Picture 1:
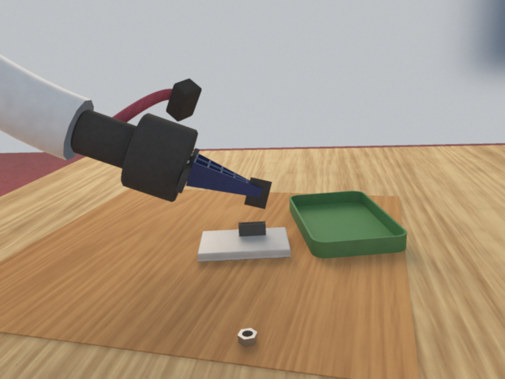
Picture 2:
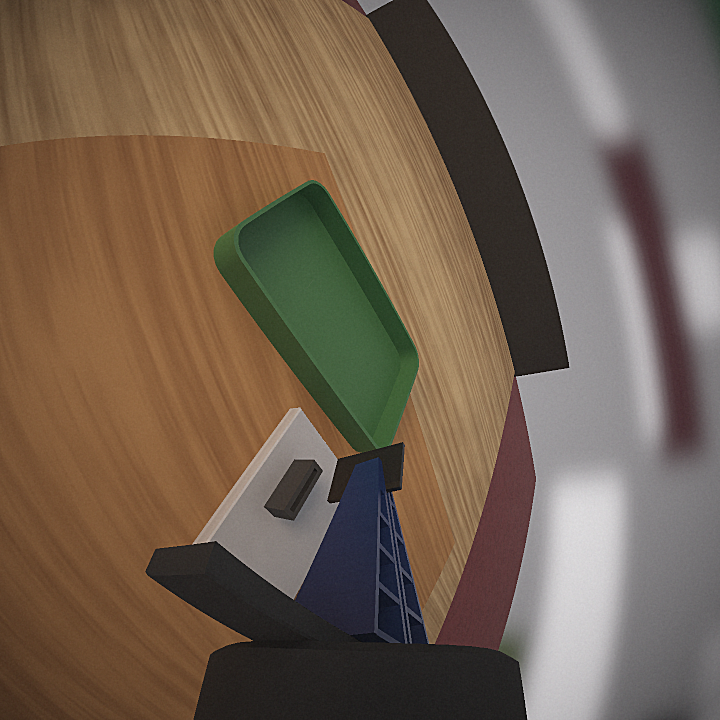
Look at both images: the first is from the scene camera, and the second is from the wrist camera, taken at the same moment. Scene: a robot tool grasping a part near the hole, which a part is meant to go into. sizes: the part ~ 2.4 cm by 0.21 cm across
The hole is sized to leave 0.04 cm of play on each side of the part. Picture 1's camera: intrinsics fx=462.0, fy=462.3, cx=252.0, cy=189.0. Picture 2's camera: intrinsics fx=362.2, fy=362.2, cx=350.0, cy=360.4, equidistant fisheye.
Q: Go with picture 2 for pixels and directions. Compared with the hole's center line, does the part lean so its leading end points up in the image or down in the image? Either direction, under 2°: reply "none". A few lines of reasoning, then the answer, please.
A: Leading end at (333, 480)
30 mm back along its center line: (398, 465)
If it were straight, that would be at (393, 482)
The difference has a component of 17.4 px up in the image
At about 2.52 px/mm, that's 17.4 / 2.52 = 6.9 mm
Its tail end leans asin(6.9 / 30) = 13° that way, so its leading end points down in the image
So: down
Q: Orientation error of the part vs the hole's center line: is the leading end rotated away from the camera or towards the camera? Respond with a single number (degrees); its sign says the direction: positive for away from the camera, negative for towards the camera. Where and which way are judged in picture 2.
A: -9
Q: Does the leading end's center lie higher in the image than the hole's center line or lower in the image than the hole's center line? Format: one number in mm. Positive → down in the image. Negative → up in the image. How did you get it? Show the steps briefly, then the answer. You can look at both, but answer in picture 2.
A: Leading end at (333, 480), hole at (304, 489)
Gap along the axis ≈ 17.8 mm
Pushed straight in, it lands at (304, 478)
Its miss has a component of 11.2 px up in the image
Scale that way ≈ 2.12 px/mm
Offset = 11.2 / 2.12 = 5.3 mm
So: -5.3
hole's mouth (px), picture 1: (251, 223)
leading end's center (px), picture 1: (254, 206)
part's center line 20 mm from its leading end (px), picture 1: (258, 189)
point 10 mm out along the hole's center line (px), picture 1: (251, 214)
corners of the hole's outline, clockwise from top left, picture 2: (314, 467), (317, 471), (293, 512), (289, 509)
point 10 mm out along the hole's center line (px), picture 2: (320, 491)
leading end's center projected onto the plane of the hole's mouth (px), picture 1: (255, 221)
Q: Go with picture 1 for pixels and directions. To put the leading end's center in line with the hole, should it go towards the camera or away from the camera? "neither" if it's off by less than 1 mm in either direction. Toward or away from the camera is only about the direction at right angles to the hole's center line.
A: towards
